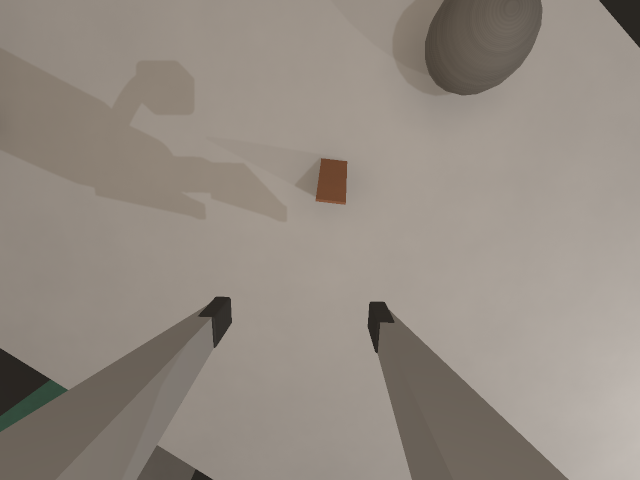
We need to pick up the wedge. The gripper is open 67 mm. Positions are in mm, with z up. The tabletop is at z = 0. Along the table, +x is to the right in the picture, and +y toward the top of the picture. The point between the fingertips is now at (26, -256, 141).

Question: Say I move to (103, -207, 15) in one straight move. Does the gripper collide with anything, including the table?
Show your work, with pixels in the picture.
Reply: Path of the gripper's tip: (299, 312) to (395, 196)
Height above the table: 141 mm to 15 mm
After 118 mm, a finger hits the wedge at (338, 203).
Answer: Yes.

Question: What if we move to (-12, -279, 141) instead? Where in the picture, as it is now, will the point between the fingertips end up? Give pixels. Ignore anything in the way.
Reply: (225, 353)

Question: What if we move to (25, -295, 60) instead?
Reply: (308, 307)

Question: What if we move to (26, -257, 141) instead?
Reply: (299, 314)
